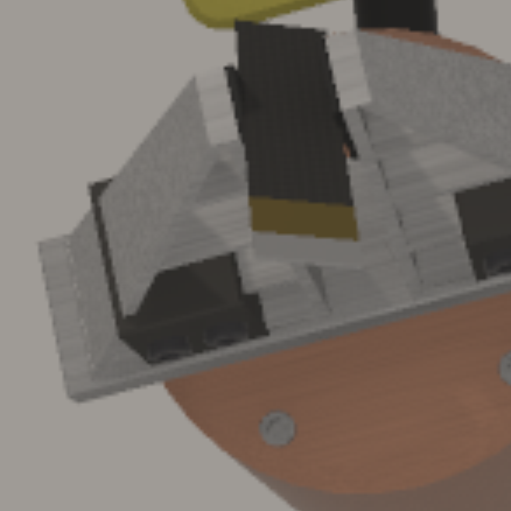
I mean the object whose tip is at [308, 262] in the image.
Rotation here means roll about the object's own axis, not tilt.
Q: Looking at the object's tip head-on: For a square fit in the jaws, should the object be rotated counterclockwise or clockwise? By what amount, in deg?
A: 25 degrees counterclockwise
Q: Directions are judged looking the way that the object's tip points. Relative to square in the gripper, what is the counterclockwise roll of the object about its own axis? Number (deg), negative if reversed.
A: 25
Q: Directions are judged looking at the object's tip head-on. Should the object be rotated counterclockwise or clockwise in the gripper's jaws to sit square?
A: Counterclockwise
